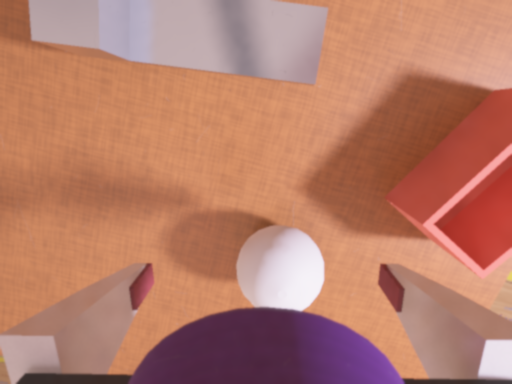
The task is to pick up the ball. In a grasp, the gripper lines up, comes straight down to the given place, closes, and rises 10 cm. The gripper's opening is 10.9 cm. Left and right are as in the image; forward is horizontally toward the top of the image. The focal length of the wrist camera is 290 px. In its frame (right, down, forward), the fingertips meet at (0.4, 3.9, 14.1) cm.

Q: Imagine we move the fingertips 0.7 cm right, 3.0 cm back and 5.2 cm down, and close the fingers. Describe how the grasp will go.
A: It's held firmly, and lifts cleanly.

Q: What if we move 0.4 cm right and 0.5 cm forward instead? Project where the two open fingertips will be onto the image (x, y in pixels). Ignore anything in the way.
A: (160, 263) and (387, 264)

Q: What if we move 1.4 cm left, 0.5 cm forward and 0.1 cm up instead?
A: (122, 265) and (350, 265)

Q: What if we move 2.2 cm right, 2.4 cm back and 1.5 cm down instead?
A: (206, 297) and (403, 299)

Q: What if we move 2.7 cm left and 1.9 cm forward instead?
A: (94, 237) and (325, 237)

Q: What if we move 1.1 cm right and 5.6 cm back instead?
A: (183, 365) and (387, 367)

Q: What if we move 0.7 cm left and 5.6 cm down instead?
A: (173, 228) and (335, 228)

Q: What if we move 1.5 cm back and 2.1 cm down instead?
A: (169, 276) and (361, 277)

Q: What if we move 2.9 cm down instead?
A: (171, 246) and (359, 246)
